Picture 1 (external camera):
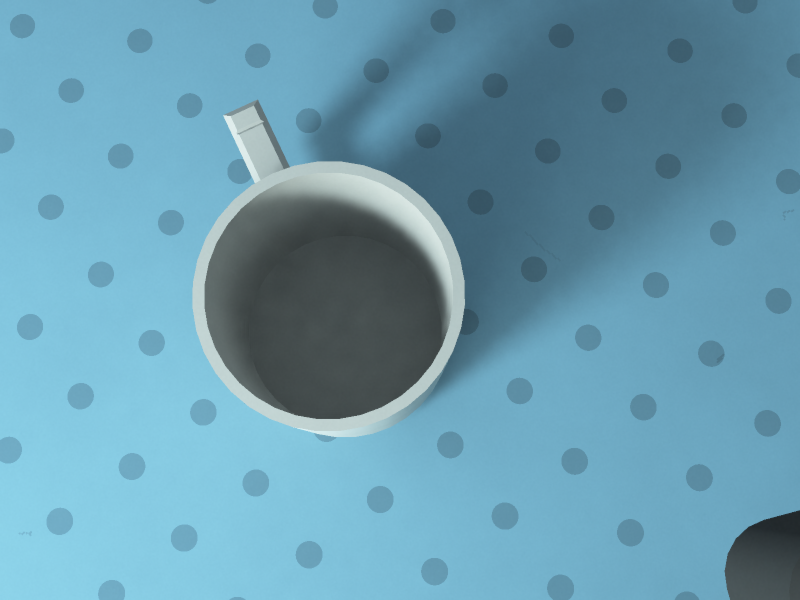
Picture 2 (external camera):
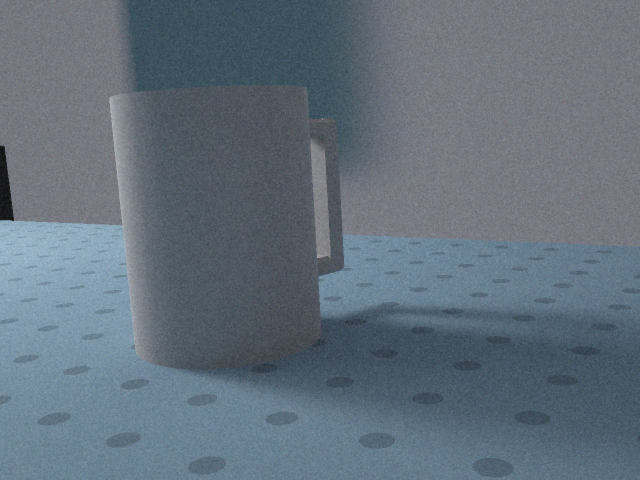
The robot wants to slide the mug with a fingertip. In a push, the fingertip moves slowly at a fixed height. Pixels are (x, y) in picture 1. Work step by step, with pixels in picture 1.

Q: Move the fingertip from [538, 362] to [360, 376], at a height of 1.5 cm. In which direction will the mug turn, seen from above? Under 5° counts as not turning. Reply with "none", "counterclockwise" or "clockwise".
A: Center of mass: [331, 301]
Looking along the push, its line passes 2.4 cm left of the center of mass.
Pushing on the left turns it clockwise.
Answer: clockwise
